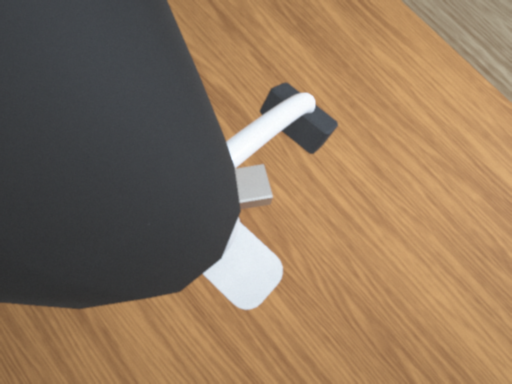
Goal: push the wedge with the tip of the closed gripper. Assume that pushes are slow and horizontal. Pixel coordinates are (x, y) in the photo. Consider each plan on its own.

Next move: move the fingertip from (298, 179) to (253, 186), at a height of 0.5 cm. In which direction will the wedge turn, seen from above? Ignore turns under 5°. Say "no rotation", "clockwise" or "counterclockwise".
counterclockwise

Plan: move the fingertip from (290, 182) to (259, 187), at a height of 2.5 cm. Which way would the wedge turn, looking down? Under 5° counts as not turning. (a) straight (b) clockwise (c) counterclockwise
a

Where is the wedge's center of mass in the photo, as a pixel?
(247, 190)
